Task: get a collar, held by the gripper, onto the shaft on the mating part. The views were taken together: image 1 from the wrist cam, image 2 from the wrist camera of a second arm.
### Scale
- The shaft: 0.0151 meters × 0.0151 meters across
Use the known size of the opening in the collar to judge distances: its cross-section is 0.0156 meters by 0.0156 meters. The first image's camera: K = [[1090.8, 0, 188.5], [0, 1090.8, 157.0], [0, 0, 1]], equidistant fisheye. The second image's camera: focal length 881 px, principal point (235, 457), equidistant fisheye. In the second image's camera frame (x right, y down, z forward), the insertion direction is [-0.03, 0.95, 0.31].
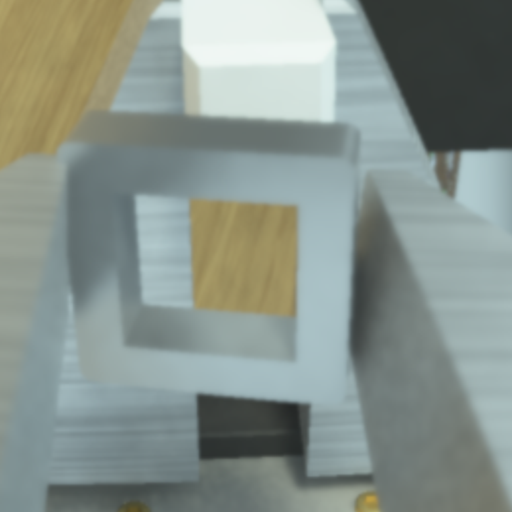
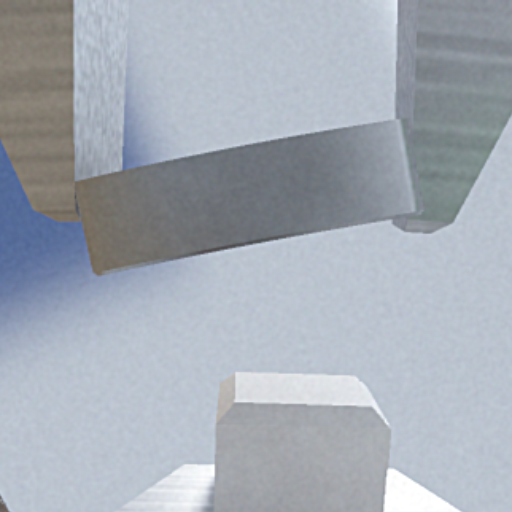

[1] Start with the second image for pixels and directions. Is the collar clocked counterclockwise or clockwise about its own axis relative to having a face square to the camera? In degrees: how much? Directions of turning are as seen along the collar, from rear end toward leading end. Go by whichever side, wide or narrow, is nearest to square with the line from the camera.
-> Counterclockwise, 1°
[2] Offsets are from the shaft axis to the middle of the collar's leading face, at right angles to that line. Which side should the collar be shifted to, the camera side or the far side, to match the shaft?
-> The far side, 5.3 mm.
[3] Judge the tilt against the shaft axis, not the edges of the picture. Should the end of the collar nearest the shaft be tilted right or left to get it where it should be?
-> left
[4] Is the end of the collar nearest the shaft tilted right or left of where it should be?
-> right
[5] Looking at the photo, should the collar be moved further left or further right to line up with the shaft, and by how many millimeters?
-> Further right, 4.4 mm
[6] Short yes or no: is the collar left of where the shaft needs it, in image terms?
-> Yes
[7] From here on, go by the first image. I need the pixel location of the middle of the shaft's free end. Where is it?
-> (261, 120)
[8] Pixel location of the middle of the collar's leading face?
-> (221, 239)
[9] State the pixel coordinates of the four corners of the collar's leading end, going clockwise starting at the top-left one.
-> (80, 108), (361, 122), (351, 359), (101, 337)
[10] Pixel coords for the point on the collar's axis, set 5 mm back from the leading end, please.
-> (210, 267)
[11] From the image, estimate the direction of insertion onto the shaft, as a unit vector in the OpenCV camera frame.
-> [-0.01, -0.44, 0.90]
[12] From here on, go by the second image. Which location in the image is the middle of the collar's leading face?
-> (255, 234)
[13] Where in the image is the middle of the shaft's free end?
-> (299, 387)
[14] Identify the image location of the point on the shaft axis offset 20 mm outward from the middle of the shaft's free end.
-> (308, 170)
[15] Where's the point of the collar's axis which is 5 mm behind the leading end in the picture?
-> (244, 176)
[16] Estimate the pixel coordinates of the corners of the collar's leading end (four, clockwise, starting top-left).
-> (91, 278), (130, 251), (375, 205), (427, 214)
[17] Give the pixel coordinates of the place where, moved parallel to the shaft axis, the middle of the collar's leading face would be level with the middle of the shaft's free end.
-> (250, 400)
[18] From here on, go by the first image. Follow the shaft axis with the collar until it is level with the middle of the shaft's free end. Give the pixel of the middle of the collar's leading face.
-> (215, 167)
